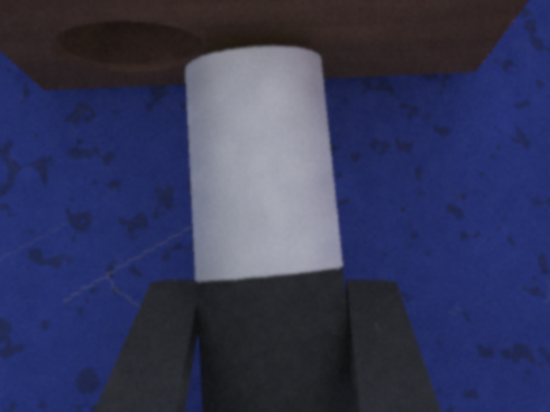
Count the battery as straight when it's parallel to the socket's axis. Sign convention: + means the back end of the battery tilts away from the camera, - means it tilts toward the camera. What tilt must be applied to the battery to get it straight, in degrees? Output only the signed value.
-4

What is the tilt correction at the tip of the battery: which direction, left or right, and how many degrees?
Right, 3°

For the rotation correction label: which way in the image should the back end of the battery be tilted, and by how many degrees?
Left, 3°

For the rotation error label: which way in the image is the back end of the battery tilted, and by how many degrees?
Right, 3°

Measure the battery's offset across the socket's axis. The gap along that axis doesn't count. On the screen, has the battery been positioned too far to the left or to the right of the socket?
It has been positioned too far to the right.

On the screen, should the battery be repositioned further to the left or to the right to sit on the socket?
It should be repositioned further to the left.

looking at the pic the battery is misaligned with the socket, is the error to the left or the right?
to the right
